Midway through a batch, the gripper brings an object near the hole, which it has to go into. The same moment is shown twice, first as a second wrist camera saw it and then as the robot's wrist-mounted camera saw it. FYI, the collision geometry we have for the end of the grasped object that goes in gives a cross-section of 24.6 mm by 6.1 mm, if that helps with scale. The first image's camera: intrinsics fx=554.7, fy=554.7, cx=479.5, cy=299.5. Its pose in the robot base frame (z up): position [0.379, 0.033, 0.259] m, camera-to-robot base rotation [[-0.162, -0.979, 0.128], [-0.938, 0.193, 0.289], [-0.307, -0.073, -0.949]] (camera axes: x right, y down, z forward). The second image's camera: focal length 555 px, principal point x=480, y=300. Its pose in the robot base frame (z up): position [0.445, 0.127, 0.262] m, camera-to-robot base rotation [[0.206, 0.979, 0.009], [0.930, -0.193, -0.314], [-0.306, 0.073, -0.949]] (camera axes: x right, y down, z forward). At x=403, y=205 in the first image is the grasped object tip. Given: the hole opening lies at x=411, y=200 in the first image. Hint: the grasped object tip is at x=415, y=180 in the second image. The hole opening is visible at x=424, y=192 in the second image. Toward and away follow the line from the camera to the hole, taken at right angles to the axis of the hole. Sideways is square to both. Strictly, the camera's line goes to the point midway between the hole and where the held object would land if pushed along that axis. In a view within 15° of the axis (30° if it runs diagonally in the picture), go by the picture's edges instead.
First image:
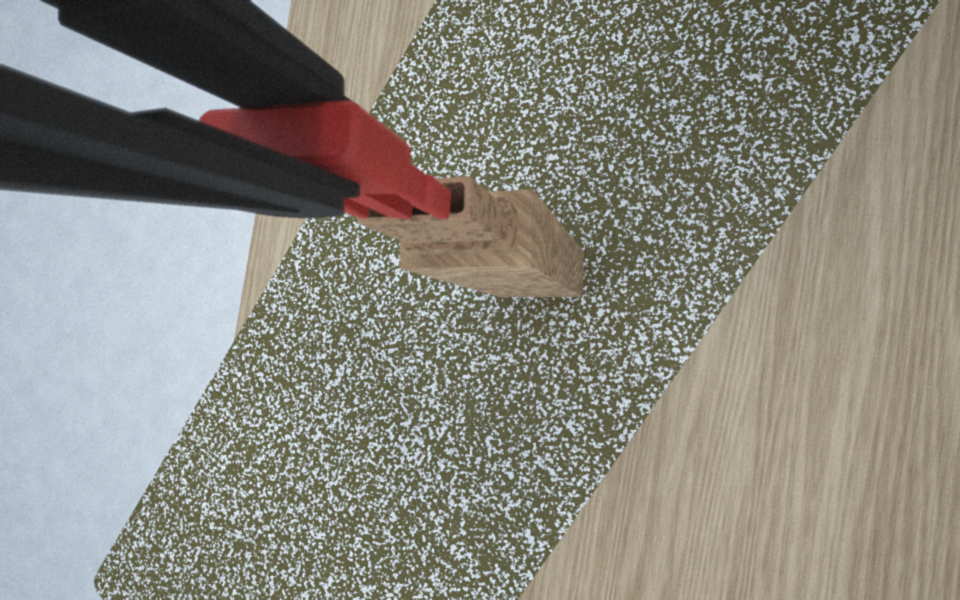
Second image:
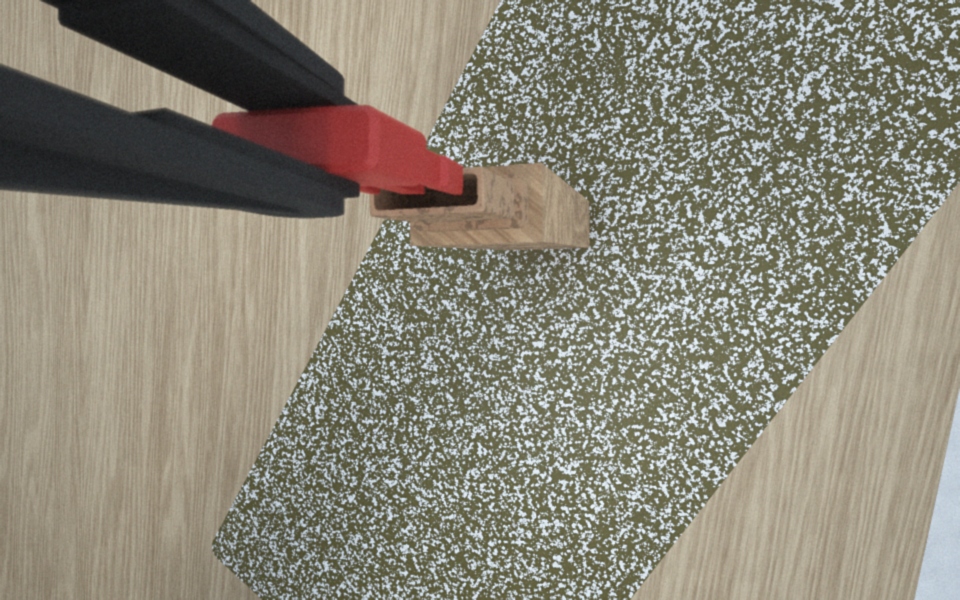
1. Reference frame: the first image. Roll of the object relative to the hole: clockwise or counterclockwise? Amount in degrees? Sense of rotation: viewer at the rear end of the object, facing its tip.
clockwise, 3 degrees

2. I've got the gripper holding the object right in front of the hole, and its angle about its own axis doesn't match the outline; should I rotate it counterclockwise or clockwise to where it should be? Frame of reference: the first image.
Rotate it 3° counterclockwise.

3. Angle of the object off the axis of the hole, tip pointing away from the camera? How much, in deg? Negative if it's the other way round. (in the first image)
0

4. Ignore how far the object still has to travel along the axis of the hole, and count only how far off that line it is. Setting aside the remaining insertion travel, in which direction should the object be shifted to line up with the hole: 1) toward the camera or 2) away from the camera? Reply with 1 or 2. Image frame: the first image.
2

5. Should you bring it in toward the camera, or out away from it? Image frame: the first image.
Out away from it

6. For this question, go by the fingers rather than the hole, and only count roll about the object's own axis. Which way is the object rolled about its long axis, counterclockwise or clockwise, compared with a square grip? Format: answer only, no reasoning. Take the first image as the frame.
clockwise

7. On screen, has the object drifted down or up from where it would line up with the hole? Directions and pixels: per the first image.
Down

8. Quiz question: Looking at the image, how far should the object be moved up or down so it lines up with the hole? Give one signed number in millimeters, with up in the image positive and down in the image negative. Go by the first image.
+1.8 mm
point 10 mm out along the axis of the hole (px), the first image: x=391, y=188
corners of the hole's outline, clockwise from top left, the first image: x=362, y=188, x=464, y=181, x=464, y=212, x=361, y=218
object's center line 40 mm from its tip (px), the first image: x=288, y=143
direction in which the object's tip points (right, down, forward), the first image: [0.31, 0.07, 0.95]
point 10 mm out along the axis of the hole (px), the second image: x=404, y=187
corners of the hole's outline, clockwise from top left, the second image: x=373, y=180, x=477, y=172, x=477, y=205, x=374, y=210
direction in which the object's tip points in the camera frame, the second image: [0.31, -0.07, 0.95]
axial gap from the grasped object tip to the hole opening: 4.4 mm
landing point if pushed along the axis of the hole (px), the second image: x=423, y=182
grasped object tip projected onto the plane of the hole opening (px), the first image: x=411, y=209

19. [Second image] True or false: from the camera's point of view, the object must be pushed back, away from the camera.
False

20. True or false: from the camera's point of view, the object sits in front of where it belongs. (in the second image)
False
